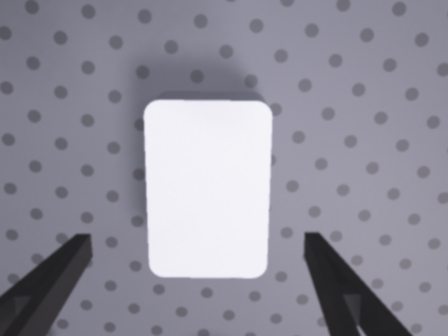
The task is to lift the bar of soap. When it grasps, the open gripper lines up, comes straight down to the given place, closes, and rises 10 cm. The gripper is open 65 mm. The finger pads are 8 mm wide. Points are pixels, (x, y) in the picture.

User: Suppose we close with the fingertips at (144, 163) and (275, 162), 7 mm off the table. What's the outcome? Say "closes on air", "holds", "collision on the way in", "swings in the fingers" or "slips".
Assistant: holds
